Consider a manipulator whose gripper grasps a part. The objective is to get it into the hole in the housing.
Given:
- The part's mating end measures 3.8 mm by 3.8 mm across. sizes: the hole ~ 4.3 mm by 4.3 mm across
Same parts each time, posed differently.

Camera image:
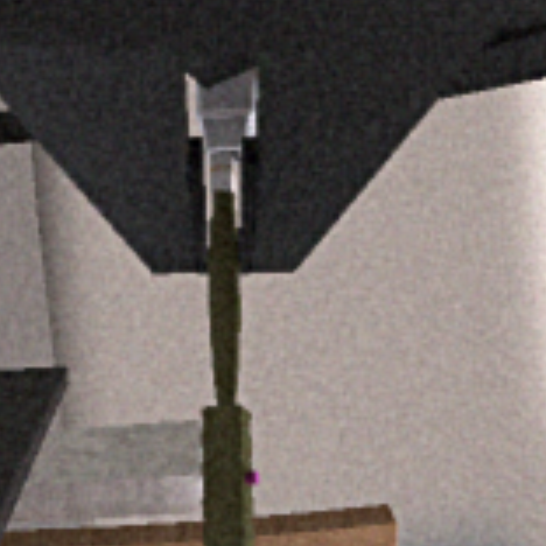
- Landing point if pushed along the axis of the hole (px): [222, 144]

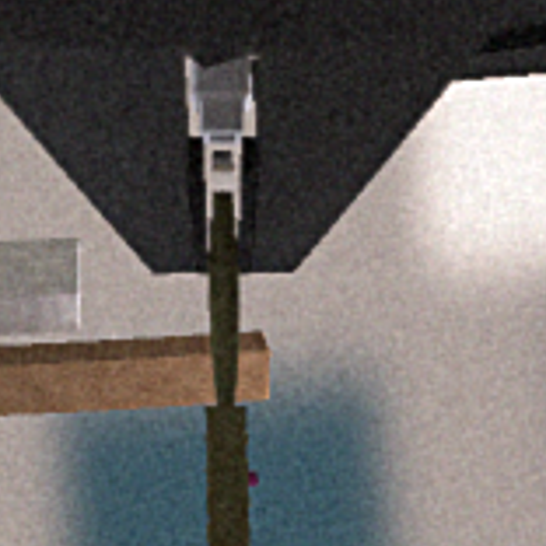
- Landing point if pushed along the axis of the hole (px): [222, 133]

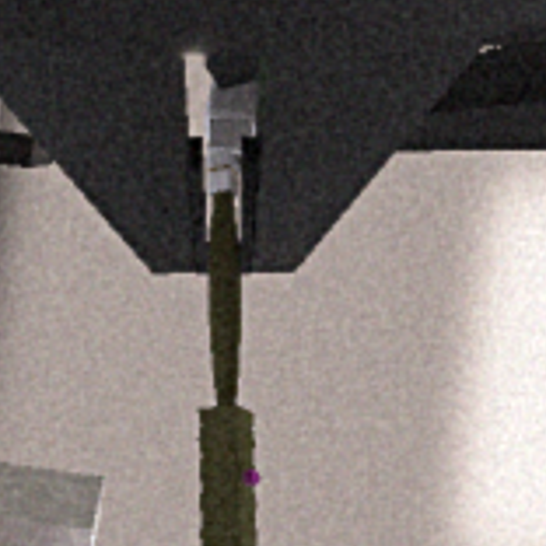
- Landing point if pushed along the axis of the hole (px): [223, 149]

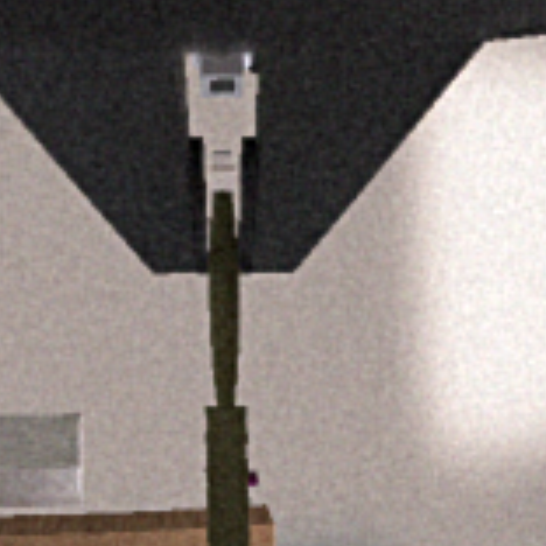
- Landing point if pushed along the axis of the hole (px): [221, 86]

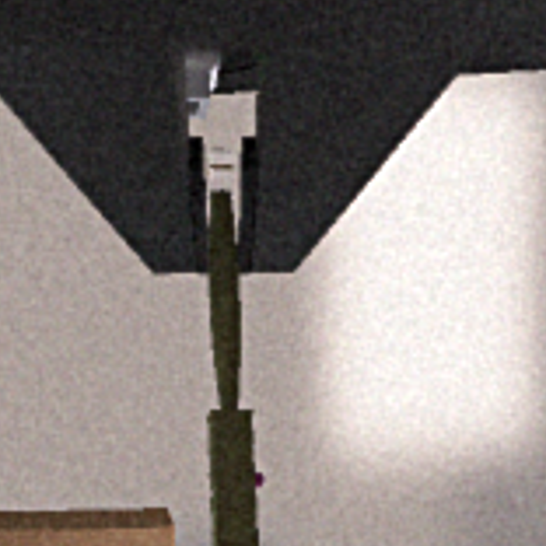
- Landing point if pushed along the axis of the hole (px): [219, 101]

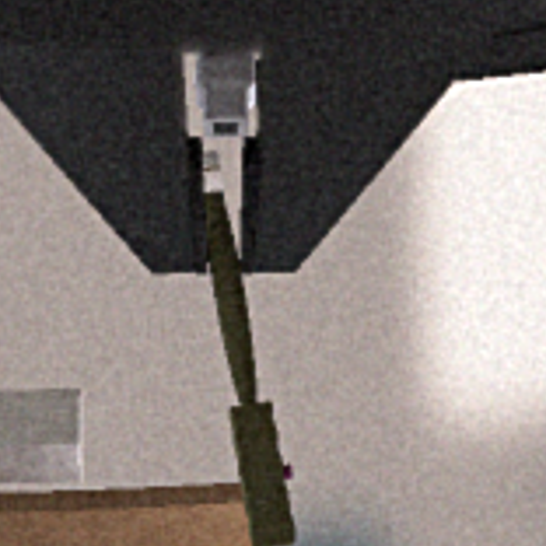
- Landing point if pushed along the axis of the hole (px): [206, 130]

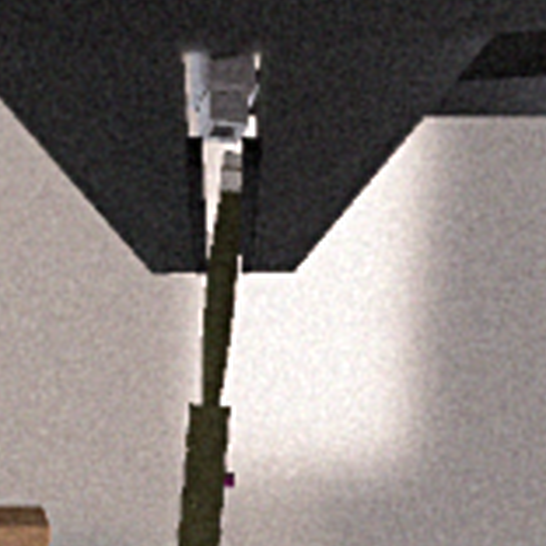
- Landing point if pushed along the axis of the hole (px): [233, 127]

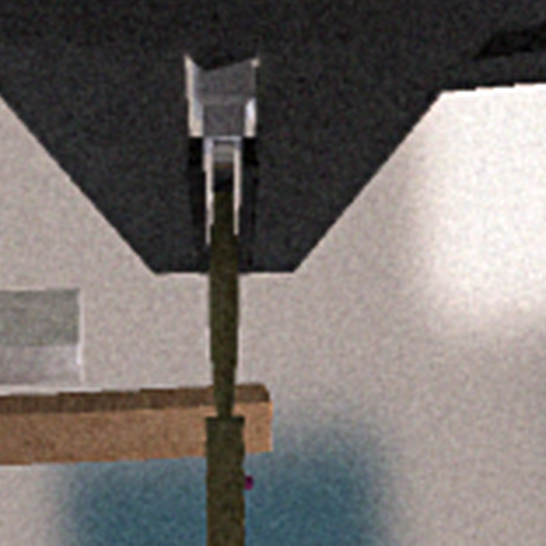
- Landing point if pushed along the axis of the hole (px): [223, 137]
